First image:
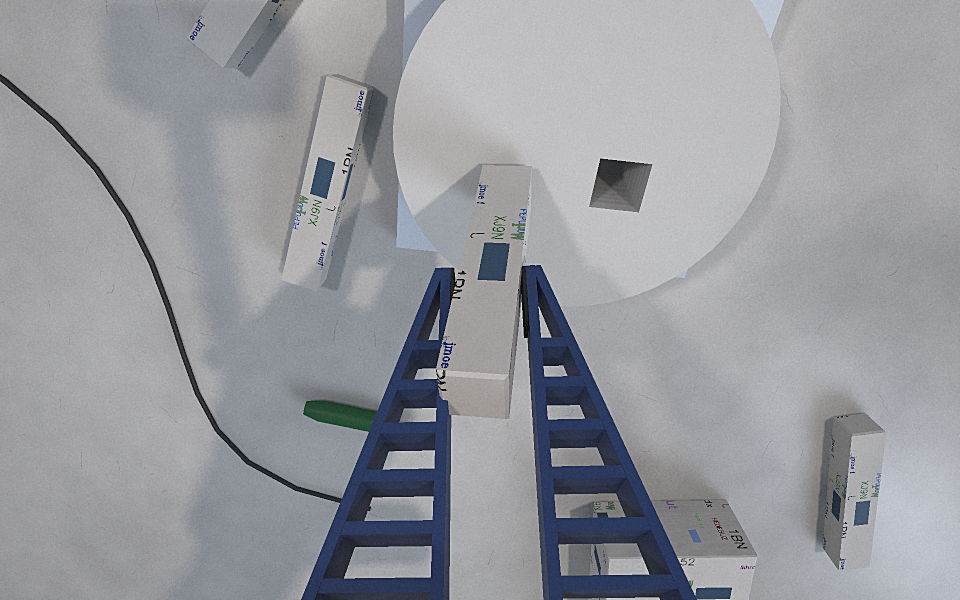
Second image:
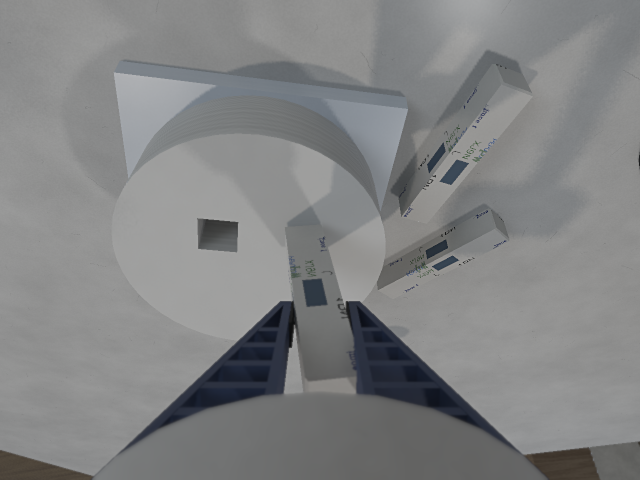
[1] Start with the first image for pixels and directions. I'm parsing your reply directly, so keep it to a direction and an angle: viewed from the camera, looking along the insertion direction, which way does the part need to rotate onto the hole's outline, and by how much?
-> clockwise 8°
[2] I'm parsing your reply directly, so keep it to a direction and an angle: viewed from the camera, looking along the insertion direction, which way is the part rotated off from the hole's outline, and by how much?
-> counterclockwise 8°
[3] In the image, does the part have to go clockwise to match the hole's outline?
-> Yes.
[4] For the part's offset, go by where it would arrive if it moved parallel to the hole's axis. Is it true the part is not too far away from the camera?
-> Yes
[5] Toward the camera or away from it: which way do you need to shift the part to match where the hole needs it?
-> Away
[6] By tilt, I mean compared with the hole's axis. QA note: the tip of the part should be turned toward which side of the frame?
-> Left
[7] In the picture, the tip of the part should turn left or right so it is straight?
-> left
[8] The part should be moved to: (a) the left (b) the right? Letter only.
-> b
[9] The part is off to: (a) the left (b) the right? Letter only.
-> a
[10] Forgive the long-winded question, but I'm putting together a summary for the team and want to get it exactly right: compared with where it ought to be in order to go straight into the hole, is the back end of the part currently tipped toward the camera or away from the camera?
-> Away
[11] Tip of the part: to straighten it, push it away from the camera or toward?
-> Away
